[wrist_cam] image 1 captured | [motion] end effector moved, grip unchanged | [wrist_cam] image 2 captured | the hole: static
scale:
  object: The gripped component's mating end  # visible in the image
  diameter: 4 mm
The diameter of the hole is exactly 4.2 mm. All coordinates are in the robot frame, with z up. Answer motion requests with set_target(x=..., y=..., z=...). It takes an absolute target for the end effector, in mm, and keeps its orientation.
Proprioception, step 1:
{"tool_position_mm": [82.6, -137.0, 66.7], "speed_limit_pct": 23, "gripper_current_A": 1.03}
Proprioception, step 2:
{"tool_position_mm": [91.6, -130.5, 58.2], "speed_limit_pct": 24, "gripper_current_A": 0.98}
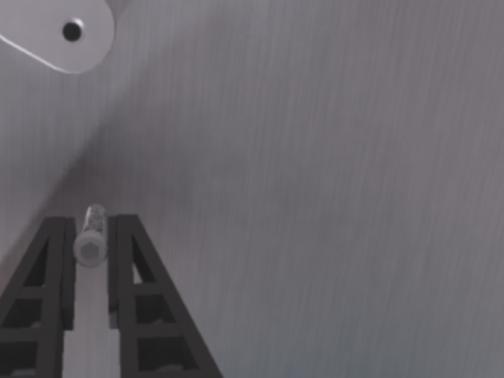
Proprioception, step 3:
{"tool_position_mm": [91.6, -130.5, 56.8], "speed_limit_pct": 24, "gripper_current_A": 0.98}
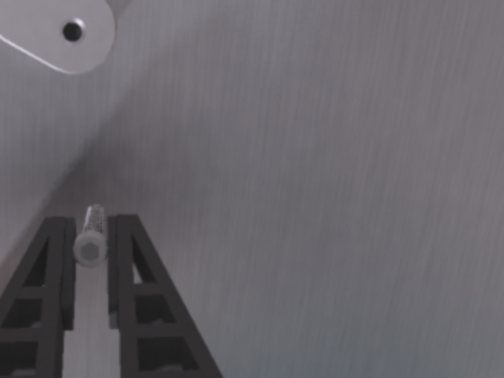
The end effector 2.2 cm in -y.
set_target(x=91.6, y=-152.5, z=56.8)

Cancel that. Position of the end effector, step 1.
[82.6, -137.0, 66.7]

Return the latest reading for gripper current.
0.98 A
